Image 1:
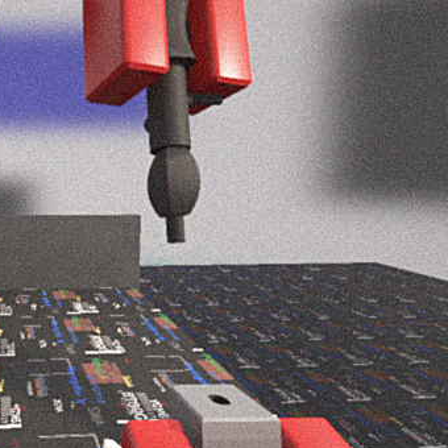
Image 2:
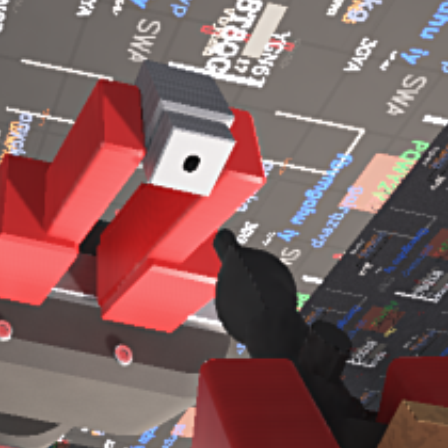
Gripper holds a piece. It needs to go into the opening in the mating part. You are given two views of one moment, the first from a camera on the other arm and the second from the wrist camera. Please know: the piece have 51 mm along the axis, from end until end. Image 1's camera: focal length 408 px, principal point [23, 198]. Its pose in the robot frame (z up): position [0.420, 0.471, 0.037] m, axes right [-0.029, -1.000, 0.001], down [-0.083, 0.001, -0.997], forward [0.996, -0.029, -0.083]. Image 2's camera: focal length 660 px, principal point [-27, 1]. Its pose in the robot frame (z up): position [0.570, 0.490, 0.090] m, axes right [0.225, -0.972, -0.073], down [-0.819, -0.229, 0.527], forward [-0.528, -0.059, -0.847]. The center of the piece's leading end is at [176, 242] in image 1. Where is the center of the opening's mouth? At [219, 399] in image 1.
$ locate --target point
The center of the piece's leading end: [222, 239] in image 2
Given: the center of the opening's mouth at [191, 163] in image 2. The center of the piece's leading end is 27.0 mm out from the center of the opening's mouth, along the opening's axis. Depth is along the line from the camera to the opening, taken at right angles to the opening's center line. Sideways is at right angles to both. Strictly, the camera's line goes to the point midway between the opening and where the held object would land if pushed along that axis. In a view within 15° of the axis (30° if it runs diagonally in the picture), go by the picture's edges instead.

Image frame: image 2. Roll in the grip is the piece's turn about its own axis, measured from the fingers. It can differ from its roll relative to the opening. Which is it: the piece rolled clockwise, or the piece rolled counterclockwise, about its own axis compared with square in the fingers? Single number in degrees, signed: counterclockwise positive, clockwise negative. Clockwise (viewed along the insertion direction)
-12.6
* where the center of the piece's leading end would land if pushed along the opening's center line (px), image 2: [179, 133]
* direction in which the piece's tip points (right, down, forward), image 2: [0.01, -0.30, 0.95]
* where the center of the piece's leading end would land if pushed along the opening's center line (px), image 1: [178, 386]
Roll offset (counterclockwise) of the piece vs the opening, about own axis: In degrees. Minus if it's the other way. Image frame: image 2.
2.1
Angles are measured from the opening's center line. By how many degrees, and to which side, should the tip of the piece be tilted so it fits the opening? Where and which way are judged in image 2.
4.5° to the right
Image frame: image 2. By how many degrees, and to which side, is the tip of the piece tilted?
4.5° to the left
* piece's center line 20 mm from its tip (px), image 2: [280, 344]
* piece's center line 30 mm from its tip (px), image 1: [166, 96]
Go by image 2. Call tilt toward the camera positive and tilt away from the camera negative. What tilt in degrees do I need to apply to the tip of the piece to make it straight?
+5.4°
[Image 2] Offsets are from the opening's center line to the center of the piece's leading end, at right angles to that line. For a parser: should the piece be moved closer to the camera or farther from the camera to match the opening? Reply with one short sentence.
It should be moved farther from the camera.
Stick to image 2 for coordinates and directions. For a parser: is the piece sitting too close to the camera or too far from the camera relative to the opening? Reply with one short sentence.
It is too close to the camera.
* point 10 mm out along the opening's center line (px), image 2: [206, 199]
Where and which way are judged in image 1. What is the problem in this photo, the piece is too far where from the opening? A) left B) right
A
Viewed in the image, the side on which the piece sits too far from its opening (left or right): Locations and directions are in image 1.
Left
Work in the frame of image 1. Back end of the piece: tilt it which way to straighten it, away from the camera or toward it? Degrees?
Toward the camera, 6.5°
